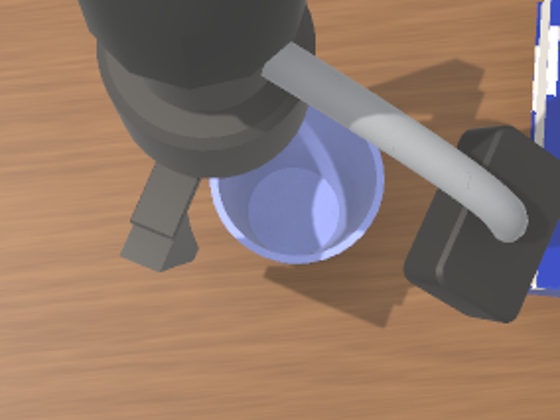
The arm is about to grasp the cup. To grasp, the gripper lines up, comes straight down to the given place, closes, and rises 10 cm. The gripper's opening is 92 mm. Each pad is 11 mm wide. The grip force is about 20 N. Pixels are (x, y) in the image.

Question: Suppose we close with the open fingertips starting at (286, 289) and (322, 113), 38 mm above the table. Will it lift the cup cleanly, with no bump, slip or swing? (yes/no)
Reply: yes
